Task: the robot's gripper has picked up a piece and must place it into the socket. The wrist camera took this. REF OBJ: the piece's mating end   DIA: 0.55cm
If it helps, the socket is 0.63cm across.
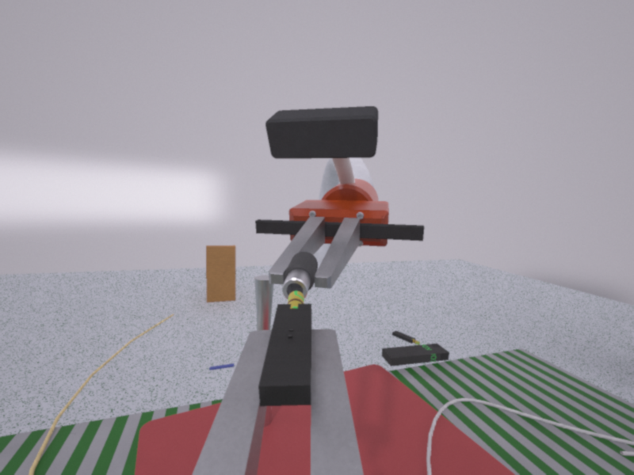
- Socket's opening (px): (294,290)
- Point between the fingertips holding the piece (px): (293,336)
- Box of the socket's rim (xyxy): [286, 282, 303, 298]
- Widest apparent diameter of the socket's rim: 17 px
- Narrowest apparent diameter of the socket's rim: 15 px
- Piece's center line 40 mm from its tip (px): (286,382)
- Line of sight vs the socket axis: 27°
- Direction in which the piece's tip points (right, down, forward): [-0.02, -0.27, 0.96]
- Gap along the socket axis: 8 mm
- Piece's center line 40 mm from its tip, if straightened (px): (268,381)
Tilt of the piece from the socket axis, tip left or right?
Left
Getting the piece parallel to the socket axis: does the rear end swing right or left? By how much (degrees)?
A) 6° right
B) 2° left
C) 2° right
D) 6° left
D
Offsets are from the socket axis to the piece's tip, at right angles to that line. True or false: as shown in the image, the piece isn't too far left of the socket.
True
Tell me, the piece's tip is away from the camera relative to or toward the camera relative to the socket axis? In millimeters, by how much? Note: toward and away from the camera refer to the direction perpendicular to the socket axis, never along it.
Toward, 2 mm
